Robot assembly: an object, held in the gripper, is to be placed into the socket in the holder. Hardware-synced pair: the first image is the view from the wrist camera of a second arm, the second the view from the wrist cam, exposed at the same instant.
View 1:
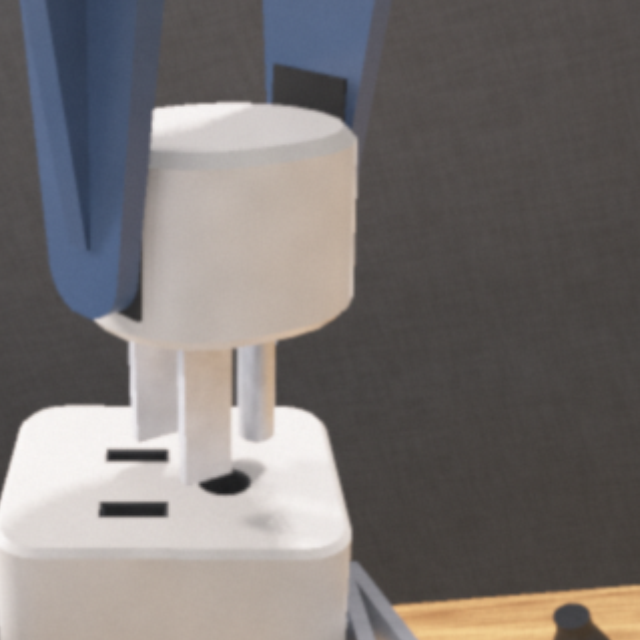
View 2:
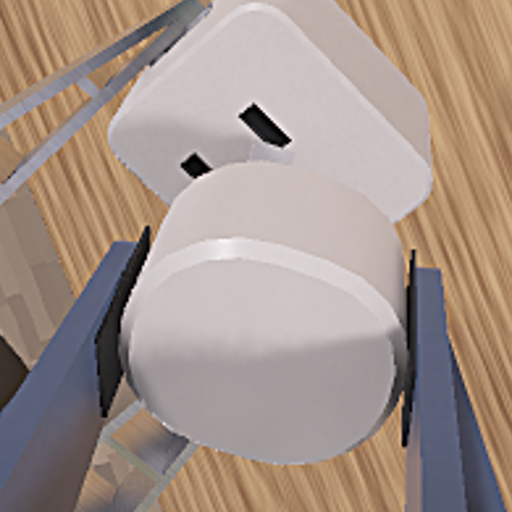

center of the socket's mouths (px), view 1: (176, 481)
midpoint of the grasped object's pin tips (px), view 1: (216, 447)
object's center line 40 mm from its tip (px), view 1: (213, 133)
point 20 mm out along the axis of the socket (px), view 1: (177, 332)
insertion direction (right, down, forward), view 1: [0.00, 0.94, 0.33]
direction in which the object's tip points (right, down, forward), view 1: [0.02, 0.96, 0.29]
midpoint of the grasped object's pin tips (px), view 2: (293, 195)
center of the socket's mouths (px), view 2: (258, 175)
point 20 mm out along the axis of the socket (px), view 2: (238, 246)
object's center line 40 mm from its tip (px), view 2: (261, 360)
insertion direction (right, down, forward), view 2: [0.08, -0.43, 0.90]
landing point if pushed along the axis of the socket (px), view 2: (295, 185)
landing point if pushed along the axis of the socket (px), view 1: (216, 468)

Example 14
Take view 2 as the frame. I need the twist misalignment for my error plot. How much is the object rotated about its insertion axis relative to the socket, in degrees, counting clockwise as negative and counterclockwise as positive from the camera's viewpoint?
28.6°

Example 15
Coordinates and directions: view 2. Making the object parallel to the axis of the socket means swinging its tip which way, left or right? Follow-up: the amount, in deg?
right, 0.3°

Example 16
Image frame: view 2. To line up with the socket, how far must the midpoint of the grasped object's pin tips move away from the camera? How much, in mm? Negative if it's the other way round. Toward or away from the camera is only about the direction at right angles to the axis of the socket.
-0.2

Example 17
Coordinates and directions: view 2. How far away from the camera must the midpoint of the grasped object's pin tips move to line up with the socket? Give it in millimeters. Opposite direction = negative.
-0.2

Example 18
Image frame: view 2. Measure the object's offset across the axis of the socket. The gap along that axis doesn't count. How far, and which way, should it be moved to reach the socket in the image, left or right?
5.9 mm left

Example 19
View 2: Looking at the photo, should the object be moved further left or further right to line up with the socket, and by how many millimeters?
Further left, 5.9 mm

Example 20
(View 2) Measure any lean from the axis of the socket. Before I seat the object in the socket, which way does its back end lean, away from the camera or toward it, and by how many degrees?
Toward the camera, by 2.3 degrees.

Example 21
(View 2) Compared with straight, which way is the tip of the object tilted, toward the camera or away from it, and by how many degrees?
Away from the camera, 2.3°
